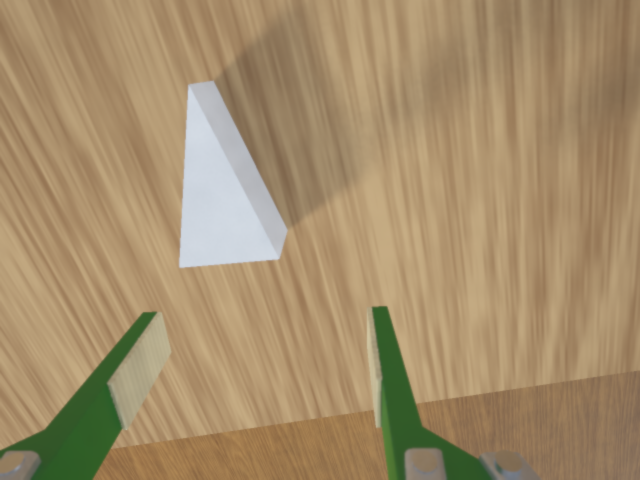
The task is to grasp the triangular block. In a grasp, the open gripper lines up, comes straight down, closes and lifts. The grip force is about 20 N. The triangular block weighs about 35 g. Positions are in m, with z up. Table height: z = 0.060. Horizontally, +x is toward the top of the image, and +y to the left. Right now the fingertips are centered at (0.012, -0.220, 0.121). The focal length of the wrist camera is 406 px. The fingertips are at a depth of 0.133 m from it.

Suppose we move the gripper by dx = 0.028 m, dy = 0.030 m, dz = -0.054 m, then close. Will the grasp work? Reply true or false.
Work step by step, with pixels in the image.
Open fingertips: (135, 199) and (288, 193)
Their height above the table: 0.007 m
Way in: clear.
The fingers overlap it by 0.022 m from their tips.
Width at the pads: 0.031 m
Once gripped, the pads press on it about 15° from head-on.
Weight: about 35 g
Center of mass: (226, 198), 0.001 m horizontally from the middle of where it's gripped
The pads can hold that.
Answer: true

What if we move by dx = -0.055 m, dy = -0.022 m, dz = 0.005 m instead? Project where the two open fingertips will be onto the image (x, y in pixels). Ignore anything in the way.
(241, 462) and (420, 461)

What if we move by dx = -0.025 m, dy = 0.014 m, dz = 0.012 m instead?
(121, 415) and (320, 413)
